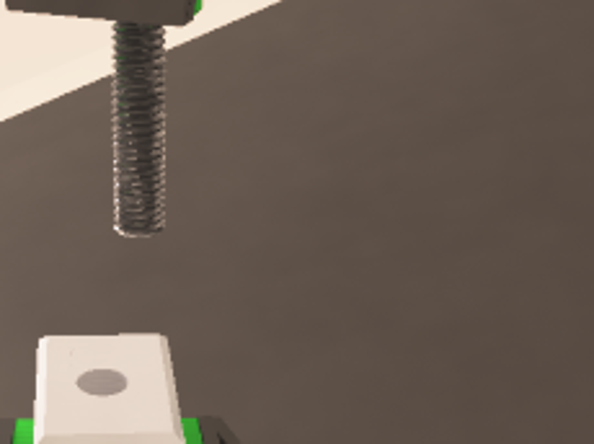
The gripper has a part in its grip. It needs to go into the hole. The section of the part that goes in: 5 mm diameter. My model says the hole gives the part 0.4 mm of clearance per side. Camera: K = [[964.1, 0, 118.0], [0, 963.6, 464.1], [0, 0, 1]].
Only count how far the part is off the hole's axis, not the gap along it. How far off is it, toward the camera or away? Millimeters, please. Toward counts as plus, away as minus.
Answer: +1.4 mm
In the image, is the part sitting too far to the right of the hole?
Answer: Yes
